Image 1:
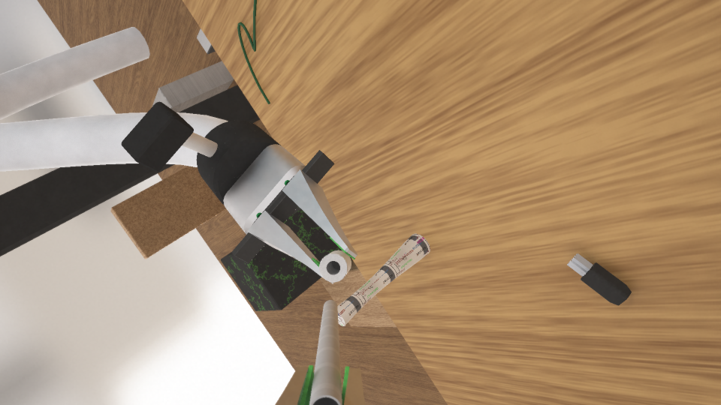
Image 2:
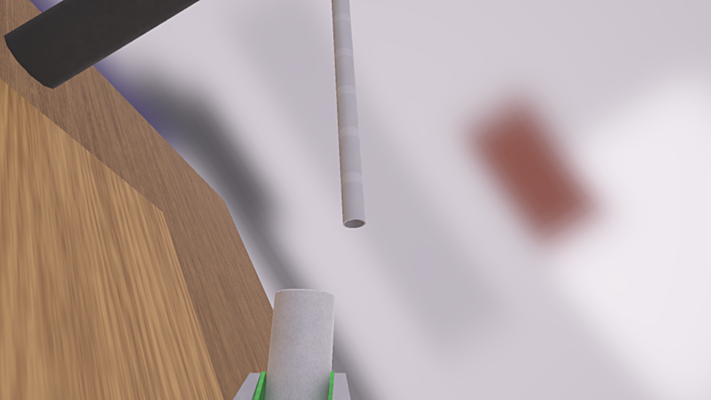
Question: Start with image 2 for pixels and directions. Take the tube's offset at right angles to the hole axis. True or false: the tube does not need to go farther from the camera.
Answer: True
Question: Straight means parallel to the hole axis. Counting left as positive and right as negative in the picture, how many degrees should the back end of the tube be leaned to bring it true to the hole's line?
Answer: -5°
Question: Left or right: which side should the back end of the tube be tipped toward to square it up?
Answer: Right
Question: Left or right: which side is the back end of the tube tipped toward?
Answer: Left
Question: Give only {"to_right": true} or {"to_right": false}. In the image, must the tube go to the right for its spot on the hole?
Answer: {"to_right": false}
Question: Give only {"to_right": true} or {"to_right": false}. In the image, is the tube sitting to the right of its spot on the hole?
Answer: {"to_right": true}
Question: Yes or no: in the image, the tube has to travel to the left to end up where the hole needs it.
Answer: Yes
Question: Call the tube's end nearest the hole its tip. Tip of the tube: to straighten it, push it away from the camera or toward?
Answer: Away
